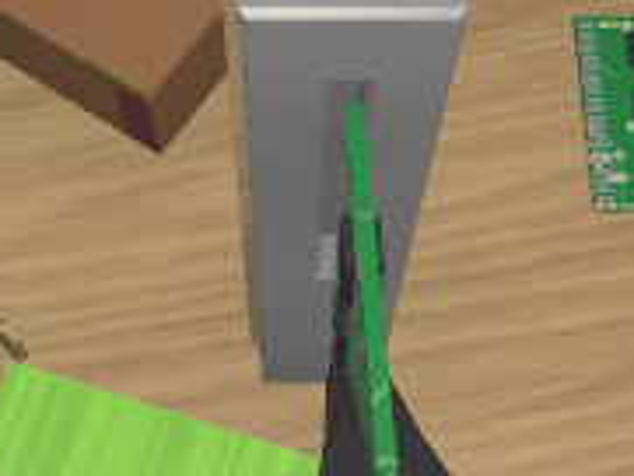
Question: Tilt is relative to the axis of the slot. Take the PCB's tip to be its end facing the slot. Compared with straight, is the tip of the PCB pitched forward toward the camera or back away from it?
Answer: The tip is pitched back away from the camera.
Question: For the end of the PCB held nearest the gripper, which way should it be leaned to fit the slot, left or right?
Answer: left
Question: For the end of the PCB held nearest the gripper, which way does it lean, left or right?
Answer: right
